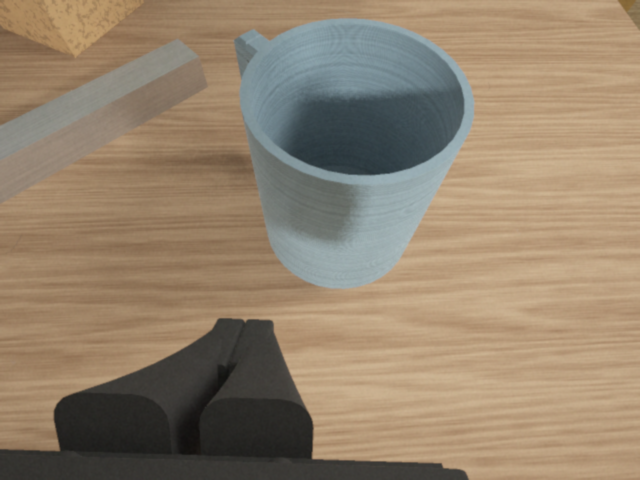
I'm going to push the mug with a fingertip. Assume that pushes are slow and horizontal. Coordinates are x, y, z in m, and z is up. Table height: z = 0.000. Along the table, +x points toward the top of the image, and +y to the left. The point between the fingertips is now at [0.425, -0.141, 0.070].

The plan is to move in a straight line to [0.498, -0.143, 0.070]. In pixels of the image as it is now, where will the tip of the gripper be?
[266, 158]

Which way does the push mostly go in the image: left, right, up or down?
up

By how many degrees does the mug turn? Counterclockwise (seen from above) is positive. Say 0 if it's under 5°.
-16

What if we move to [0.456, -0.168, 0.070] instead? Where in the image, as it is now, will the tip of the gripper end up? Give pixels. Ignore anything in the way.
[328, 250]

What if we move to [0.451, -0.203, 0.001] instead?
[388, 314]
